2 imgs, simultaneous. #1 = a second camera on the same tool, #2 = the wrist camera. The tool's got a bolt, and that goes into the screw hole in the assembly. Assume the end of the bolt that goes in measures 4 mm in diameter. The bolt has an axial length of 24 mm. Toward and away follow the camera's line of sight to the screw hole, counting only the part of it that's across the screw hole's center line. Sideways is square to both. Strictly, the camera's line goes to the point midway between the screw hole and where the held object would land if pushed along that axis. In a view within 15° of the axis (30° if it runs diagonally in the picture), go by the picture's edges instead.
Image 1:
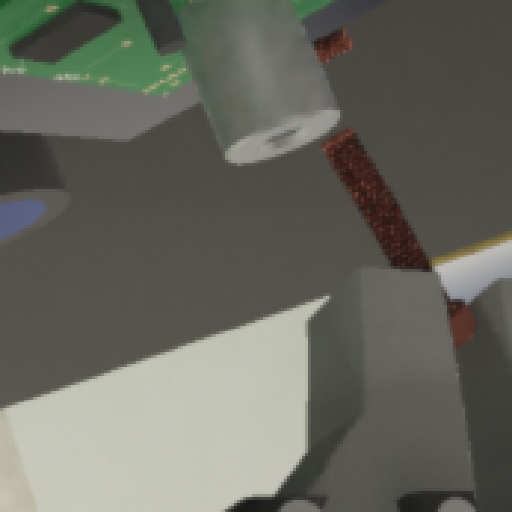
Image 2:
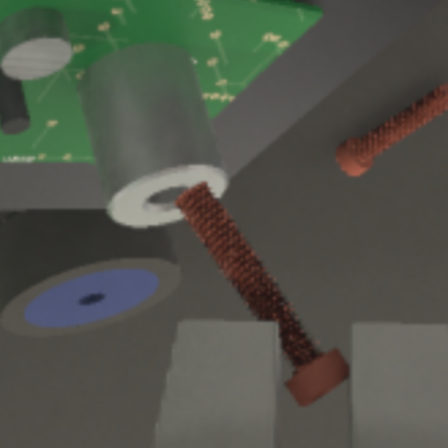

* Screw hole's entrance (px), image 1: (284, 139)
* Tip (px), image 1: (336, 136)
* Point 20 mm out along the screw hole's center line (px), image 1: (355, 327)
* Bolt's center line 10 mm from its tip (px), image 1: (388, 224)
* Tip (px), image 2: (190, 192)
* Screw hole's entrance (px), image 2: (169, 199)
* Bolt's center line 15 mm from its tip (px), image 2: (277, 317)
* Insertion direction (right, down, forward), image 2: [-0.29, -0.95, 0.12]
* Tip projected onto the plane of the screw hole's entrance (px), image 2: (183, 170)
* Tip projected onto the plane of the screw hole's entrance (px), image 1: (326, 113)

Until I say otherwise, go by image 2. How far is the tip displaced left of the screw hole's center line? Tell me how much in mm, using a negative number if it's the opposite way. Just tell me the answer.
-2.2

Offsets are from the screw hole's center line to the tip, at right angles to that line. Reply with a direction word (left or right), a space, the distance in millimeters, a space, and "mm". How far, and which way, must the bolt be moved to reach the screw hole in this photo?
left 2.2 mm

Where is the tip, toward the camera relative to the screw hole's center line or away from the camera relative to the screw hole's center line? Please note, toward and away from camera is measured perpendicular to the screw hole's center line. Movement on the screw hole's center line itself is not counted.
Toward

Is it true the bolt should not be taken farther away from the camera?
No

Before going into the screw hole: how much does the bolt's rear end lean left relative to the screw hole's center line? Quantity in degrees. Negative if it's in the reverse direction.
-18

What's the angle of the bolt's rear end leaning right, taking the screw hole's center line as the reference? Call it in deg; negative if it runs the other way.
18

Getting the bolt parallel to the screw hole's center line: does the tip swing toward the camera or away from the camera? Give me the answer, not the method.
Away

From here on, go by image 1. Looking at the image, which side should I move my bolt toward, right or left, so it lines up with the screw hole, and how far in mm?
Left, 5.0 mm
